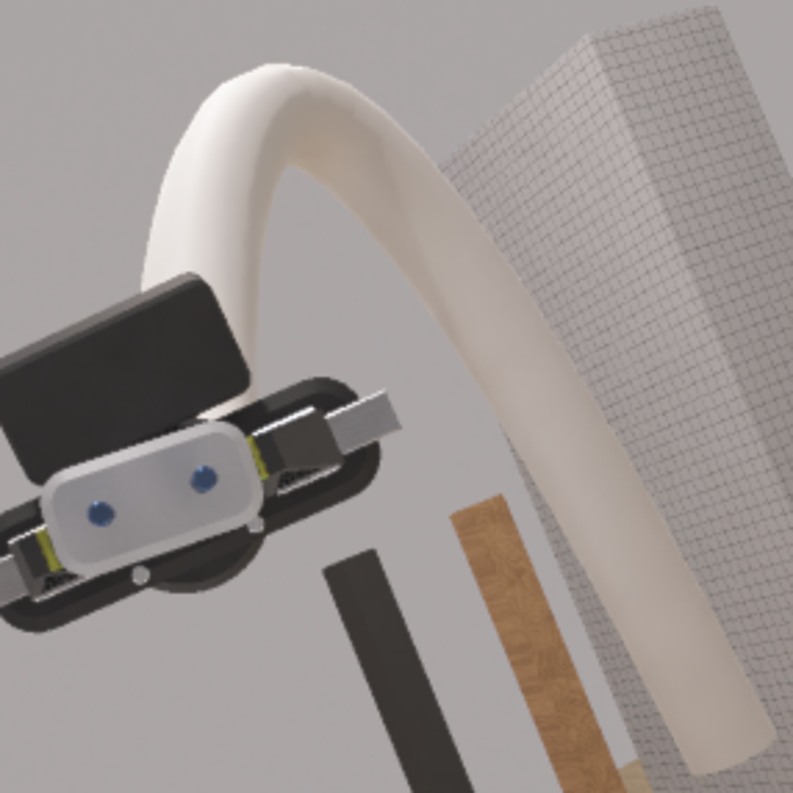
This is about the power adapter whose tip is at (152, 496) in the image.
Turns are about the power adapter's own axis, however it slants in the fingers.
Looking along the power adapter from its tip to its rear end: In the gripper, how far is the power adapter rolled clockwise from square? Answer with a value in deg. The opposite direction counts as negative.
5
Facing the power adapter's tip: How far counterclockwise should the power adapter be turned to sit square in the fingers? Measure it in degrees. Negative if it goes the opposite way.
5
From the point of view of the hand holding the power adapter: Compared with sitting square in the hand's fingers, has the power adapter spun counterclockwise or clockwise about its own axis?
counterclockwise
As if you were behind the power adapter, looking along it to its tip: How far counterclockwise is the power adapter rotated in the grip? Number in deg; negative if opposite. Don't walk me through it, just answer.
5
